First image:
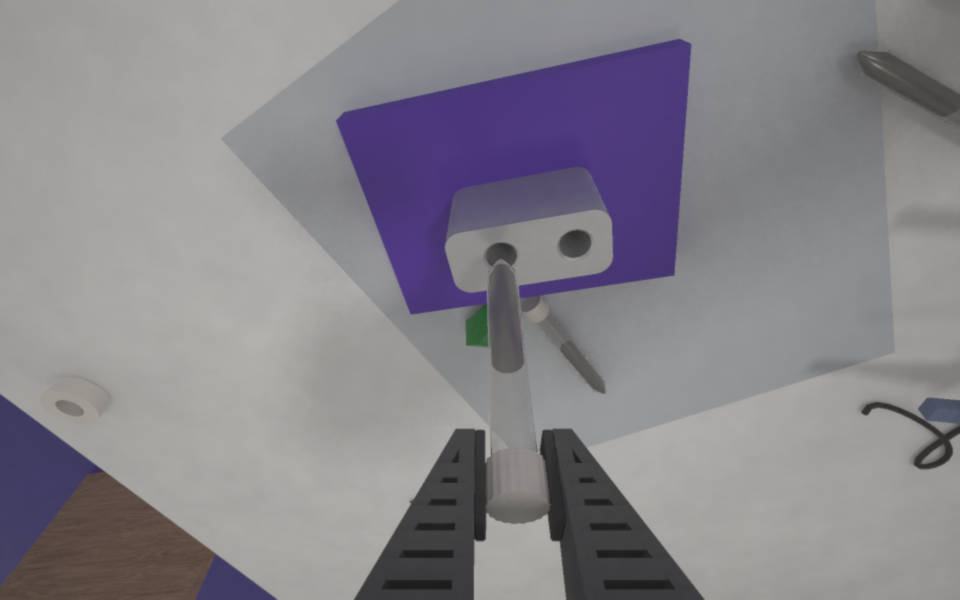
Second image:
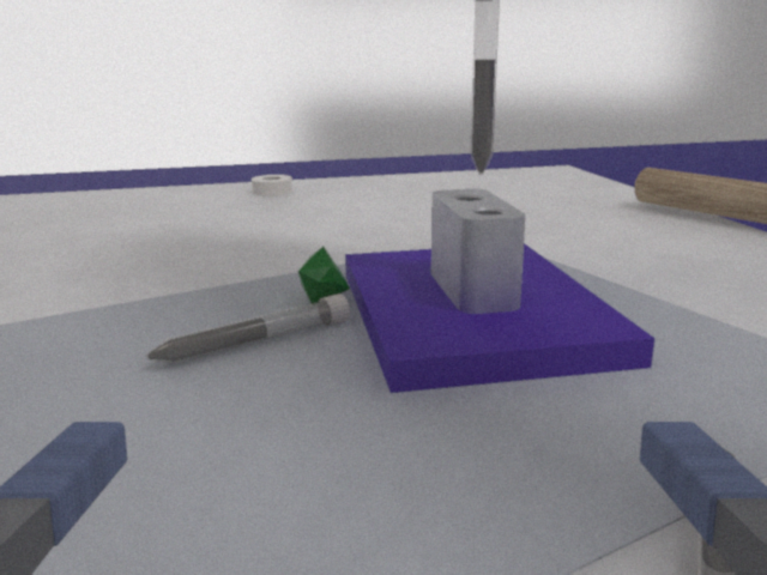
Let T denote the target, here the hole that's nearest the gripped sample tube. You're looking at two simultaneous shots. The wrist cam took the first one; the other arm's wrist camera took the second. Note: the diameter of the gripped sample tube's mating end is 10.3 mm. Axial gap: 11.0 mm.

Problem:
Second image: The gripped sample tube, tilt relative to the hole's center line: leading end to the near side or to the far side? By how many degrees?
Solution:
1° to the far side
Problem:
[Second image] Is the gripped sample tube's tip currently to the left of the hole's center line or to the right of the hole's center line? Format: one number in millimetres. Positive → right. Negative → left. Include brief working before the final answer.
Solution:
Leading end at (480, 173), hole at (469, 197)
Gap along the axis ≈ 11.0 mm
Pushed straight in, it lands at (480, 197)
Its miss has a component of 10.9 px right
Scale that way ≈ 2.18 px/mm
Offset = 10.9 / 2.18 = 5.0 mm
=> 5.0
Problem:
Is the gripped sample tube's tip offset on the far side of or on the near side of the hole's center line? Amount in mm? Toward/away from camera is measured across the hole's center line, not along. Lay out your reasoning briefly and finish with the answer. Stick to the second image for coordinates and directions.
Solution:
The second image: leading end at (480, 173), hole at (469, 197)
The first image: leading end at (500, 261), hole at (501, 257)
Let g be the gap along the axis, d the offset away from the second image's camera, and s the offset to the right in the second image
s ≈ 5.0 mm
In the second image it looks 11.0 mm out along the axis: 0.98 g + 0.21 d = 11.0
In the first image it looks -0.3 mm across the axis (right is positive): -0.99 d + 0.16 s = -0.3
Solving: g = 11.0 mm, d = 1.1 mm
=> 1.1 mm to the far side
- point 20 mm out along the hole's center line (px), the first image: (502, 288)
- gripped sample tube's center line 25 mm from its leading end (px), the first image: (503, 305)
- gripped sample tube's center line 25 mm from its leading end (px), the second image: (482, 117)
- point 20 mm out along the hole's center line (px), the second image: (470, 154)
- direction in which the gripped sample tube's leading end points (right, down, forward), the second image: [0.01, 0.94, 0.35]
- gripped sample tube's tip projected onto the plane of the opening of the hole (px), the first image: (500, 246)
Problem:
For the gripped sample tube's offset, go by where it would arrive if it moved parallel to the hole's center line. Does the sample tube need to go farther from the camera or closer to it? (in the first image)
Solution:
Farther from the camera, by 5.1 mm.
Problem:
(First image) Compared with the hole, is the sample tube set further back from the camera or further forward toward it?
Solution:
Further forward
